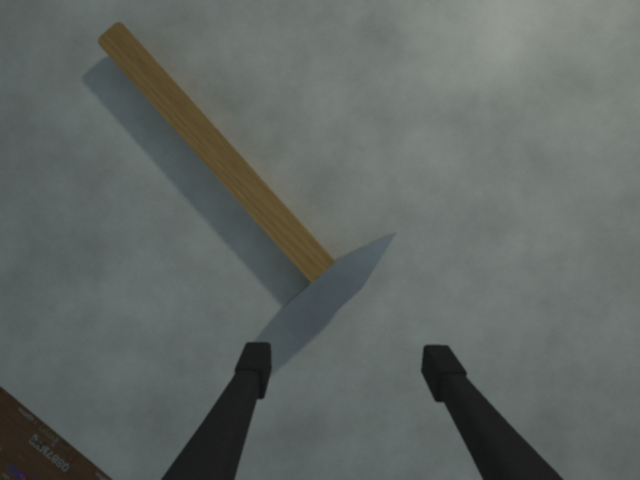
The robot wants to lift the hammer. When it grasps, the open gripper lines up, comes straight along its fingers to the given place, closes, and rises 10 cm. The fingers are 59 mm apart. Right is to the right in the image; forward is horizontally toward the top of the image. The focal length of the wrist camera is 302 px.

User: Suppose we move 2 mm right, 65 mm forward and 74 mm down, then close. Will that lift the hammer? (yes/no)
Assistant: no
